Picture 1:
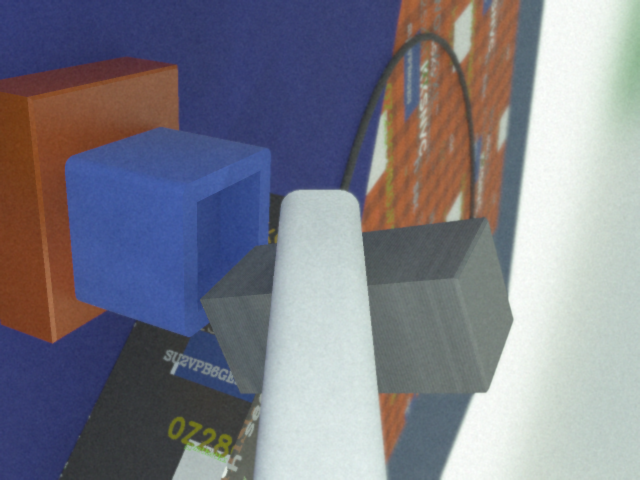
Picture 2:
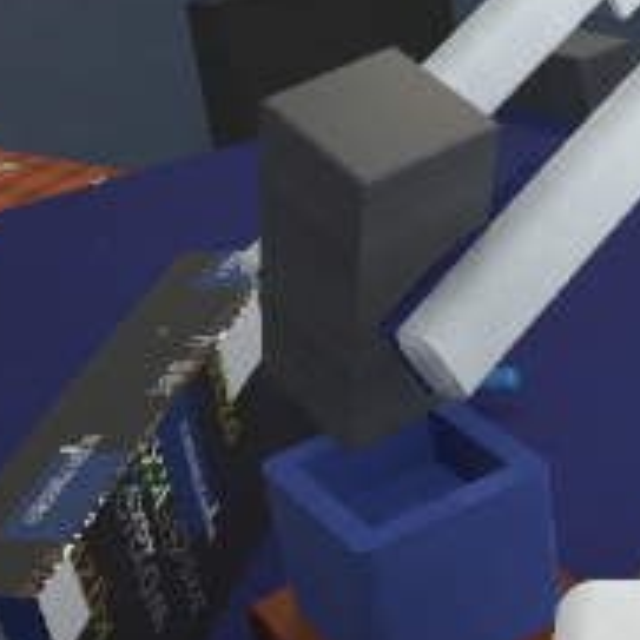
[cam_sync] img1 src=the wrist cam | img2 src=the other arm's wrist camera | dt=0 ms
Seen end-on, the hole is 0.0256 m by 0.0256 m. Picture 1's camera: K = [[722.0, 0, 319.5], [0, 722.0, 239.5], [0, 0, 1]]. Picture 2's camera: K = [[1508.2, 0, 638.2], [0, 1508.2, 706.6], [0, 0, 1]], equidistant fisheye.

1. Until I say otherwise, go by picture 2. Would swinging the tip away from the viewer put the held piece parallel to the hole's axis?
no
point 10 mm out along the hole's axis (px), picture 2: [391, 410]
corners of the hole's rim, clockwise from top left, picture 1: [196, 202], [260, 170], [257, 269], [197, 312]
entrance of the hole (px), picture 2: [400, 463]
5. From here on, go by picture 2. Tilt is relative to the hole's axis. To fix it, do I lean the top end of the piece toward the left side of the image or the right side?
Left side
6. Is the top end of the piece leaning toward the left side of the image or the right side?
Right side
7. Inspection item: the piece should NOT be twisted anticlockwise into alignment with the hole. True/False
True
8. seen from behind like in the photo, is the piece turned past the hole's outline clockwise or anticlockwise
anticlockwise
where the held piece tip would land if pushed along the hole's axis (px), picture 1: [220, 309]
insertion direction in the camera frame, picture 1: [-0.90, -0.22, 0.38]
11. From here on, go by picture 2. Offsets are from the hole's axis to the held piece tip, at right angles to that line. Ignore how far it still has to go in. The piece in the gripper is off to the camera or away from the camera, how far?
Away from the camera, 16 mm.
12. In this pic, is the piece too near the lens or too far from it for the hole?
Too far
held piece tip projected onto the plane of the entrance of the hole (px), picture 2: [369, 417]
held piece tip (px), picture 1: [246, 317]
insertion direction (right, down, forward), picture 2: [0.05, 0.74, 0.67]
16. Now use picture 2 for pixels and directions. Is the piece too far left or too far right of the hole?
left
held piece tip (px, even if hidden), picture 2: [363, 382]
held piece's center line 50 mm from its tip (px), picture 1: [455, 303]
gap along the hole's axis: 7 mm
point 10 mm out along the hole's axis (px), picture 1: [268, 249]
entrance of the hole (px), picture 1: [230, 238]
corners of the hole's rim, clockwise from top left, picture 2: [294, 463], [426, 405], [510, 464], [371, 529]
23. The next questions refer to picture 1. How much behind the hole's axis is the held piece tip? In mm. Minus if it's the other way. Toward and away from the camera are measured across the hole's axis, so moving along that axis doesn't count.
+5
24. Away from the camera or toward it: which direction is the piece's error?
Away from the camera.
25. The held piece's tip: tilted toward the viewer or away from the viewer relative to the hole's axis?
away
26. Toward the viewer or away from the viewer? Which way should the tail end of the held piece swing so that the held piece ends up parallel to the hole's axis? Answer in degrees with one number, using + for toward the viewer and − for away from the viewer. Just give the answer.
-11.1
